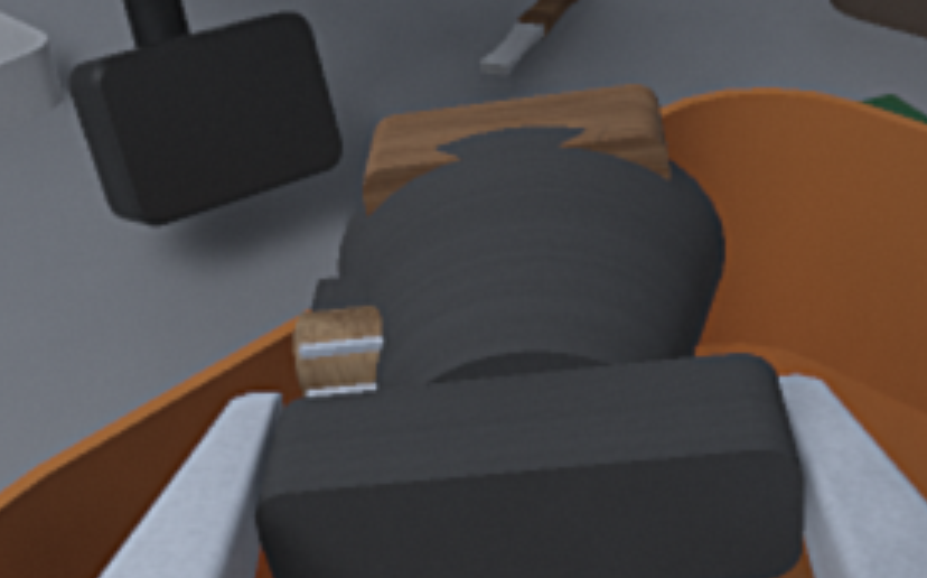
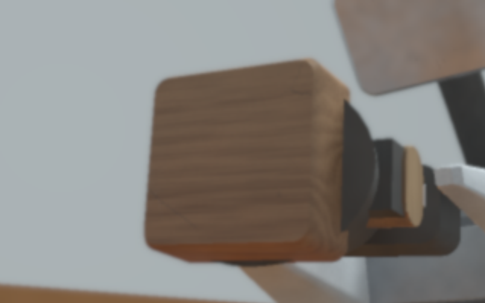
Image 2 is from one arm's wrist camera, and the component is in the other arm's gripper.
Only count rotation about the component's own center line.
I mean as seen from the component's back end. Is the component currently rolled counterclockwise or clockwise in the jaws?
counterclockwise
